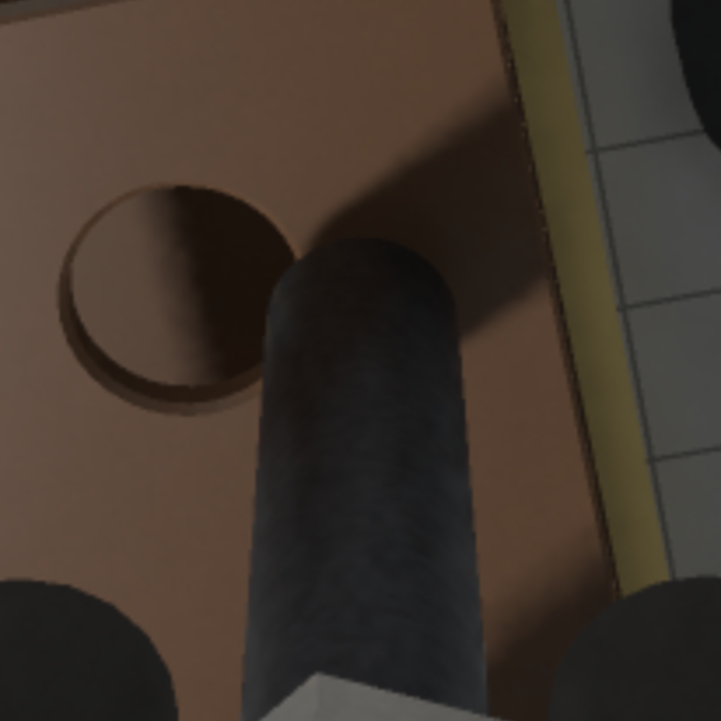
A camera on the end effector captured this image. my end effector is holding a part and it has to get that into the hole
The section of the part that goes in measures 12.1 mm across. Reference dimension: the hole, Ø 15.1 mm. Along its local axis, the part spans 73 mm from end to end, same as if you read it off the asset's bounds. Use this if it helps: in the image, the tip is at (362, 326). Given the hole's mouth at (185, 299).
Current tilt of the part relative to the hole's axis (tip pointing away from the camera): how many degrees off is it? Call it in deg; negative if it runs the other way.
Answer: 0
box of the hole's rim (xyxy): [67, 189, 302, 407]
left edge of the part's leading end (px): (266, 321)
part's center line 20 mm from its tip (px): (363, 477)
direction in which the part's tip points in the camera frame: [0.00, -0.26, 0.96]
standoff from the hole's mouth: 3.4 mm
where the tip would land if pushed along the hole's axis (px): (361, 303)
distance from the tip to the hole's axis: 11.3 mm
